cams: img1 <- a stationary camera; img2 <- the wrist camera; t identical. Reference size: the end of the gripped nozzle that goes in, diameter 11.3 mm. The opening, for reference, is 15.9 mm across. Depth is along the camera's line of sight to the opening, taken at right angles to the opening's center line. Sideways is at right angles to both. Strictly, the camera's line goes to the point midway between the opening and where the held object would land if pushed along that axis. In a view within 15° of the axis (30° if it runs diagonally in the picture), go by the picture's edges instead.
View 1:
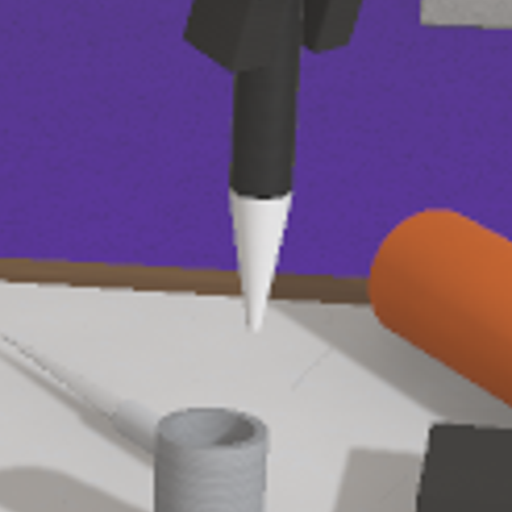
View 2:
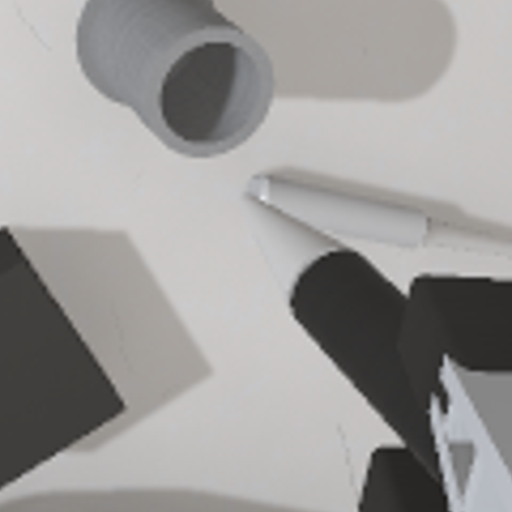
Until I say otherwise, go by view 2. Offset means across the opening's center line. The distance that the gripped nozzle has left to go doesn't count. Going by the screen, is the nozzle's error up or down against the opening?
The error is down on the screen.
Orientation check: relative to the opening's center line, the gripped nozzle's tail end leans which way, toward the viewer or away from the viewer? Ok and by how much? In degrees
Away, 1°
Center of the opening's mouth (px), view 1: x=212, y=428
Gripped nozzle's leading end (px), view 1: x=253, y=329
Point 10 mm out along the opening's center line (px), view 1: x=214, y=377
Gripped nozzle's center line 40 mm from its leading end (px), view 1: x=264, y=116
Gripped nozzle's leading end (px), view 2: x=245, y=200
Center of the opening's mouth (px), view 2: x=211, y=93
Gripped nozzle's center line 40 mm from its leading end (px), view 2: x=381, y=342
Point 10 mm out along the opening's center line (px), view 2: x=237, y=117
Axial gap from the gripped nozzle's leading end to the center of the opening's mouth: 16.9 mm
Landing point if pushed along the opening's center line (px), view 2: x=201, y=154
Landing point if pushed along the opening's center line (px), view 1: x=249, y=415
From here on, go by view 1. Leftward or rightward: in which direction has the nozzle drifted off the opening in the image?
Rightward
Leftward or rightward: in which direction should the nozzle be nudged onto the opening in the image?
Leftward
